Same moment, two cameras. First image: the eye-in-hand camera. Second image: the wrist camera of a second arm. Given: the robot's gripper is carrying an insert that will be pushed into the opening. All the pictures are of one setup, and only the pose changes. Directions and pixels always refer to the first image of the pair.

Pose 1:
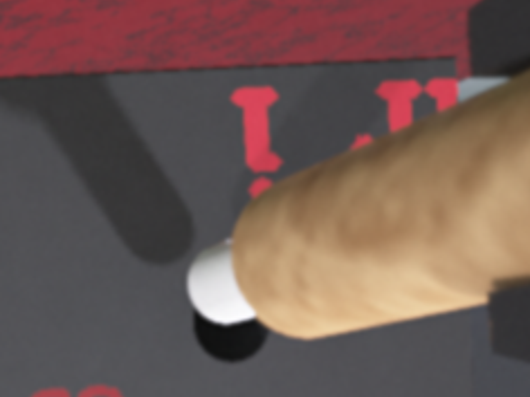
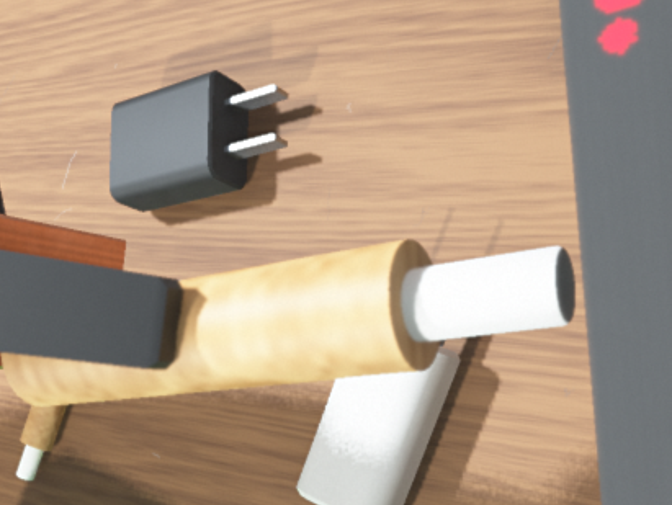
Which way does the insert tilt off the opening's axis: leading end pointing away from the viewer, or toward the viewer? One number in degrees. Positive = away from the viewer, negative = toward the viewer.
-2
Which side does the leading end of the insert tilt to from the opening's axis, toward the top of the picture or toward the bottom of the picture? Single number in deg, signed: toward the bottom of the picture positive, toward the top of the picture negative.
1
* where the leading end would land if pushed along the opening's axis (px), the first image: (200, 289)

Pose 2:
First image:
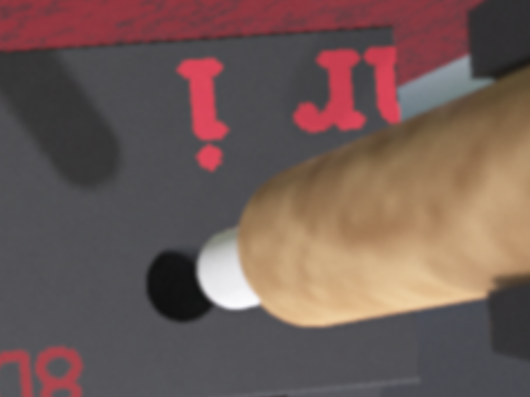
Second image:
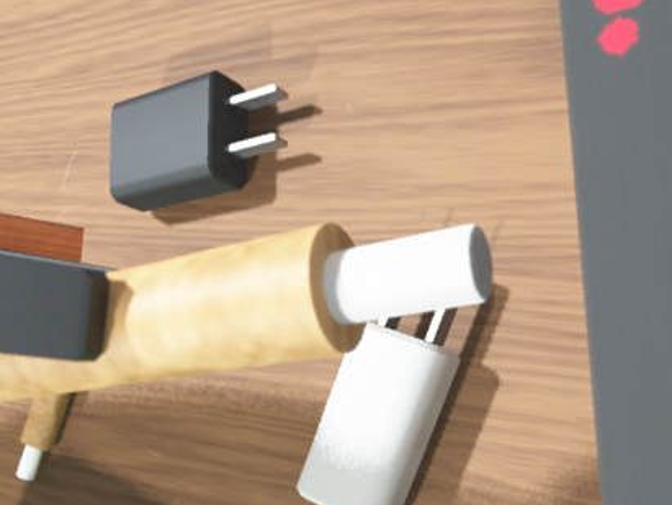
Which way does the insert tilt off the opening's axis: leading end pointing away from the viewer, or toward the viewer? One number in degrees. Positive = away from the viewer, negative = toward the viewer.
0
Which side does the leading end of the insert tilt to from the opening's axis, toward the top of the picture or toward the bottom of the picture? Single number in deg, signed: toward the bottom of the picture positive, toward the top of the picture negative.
0
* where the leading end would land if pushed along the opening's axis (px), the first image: (182, 283)

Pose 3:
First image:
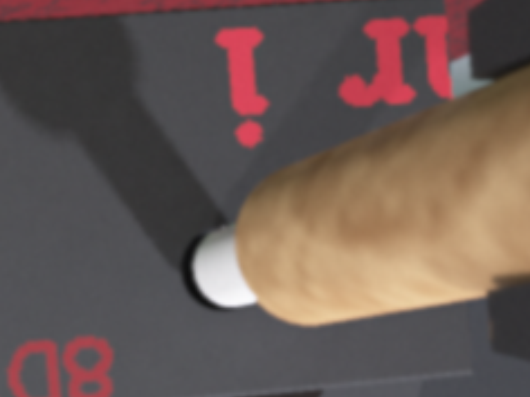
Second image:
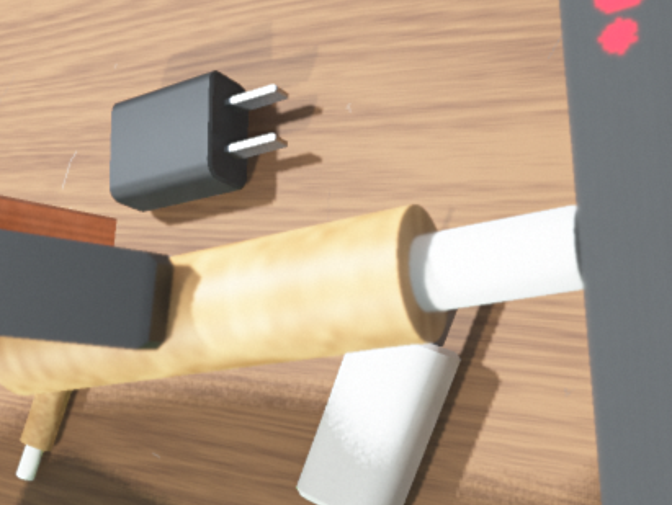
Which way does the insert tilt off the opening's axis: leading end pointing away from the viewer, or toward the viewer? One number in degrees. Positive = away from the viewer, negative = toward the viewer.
0
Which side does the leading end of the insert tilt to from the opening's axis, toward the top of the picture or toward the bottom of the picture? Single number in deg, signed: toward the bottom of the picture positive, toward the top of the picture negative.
0
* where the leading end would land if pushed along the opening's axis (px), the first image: (218, 270)
